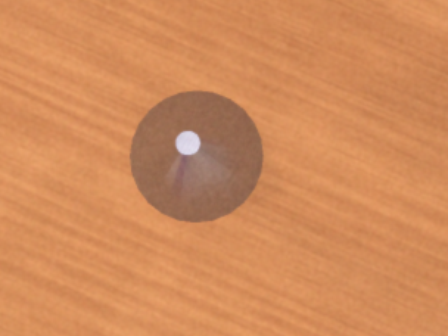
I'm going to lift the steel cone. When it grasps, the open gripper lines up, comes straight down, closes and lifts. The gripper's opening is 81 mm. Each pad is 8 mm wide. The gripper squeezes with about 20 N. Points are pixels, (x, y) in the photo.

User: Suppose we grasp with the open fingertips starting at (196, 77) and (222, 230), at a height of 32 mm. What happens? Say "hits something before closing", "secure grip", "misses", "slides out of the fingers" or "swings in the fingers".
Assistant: slides out of the fingers
